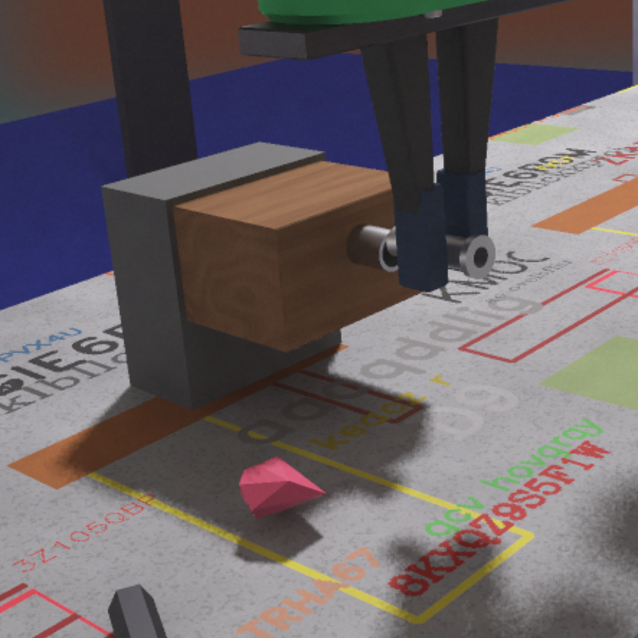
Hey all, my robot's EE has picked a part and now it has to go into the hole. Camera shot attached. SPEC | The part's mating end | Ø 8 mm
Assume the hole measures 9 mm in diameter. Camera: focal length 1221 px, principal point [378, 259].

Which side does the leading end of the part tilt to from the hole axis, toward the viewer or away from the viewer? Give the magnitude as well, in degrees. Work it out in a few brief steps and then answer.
Leading end at [397, 240]
20 mm back along its center line: [454, 252]
If it were straight, that would be at [457, 253]
The difference has a component of 2.7 px toward the viewer
At about 2.52 px/mm, that's 2.7 / 2.52 = 1.1 mm
Its back end leans asin(1.1 / 20) = 3° that way, so its leading end points away from the viewer
=> Away, 3 degrees

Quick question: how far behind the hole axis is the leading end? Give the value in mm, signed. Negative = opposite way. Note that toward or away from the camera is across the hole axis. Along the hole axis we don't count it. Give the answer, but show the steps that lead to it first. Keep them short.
Leading end at [397, 240], hole at [393, 251]
Gap along the axis ≈ 14.0 mm
Pushed straight in, it lands at [358, 232]
Its miss has a component of 37.7 px toward the viewer
Scale that way ≈ 2.48 px/mm
Offset = 37.7 / 2.48 = 15.2 mm
=> -15.2

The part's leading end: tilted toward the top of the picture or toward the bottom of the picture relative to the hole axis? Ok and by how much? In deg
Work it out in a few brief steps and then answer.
Leading end at [397, 240]
20 mm back along its center line: [454, 252]
If it were straight, that would be at [457, 253]
The difference has a component of 0.7 px toward the top of the picture
At about 4.06 px/mm, that's 0.7 / 4.06 = 0.2 mm
Its back end leans asin(0.2 / 20) = 1° that way, so its leading end points toward the bottom of the picture
=> Down, 1 degree
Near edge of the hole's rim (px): [382, 249]
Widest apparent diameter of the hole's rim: 33 px
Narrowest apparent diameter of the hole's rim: 21 px
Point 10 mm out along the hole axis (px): [420, 257]
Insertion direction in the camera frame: [-0.73, -0.17, 0.67]
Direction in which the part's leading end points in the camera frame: [-0.69, -0.15, 0.71]
